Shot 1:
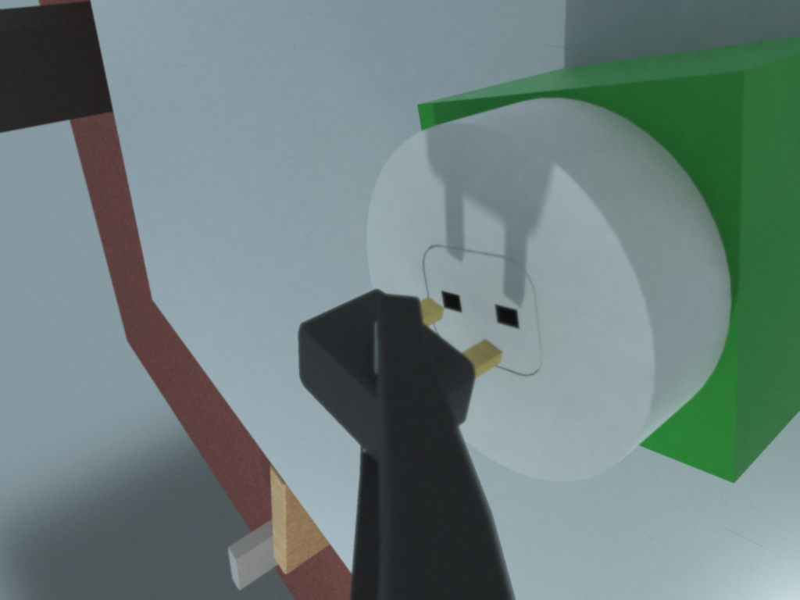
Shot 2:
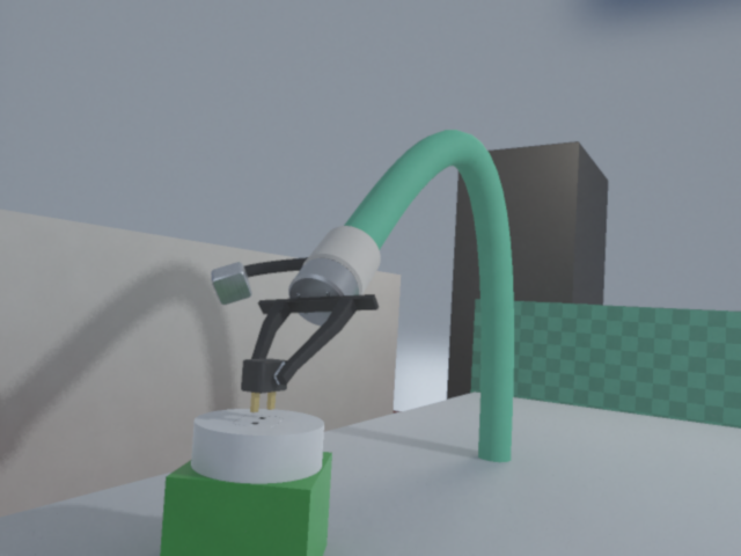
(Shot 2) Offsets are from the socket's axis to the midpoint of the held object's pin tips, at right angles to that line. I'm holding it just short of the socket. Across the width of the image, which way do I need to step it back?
To the left.

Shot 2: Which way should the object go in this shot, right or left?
It should go left.

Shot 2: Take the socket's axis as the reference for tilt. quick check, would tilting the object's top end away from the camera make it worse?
yes

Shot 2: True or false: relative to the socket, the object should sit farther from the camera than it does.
False

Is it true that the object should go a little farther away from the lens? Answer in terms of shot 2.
No
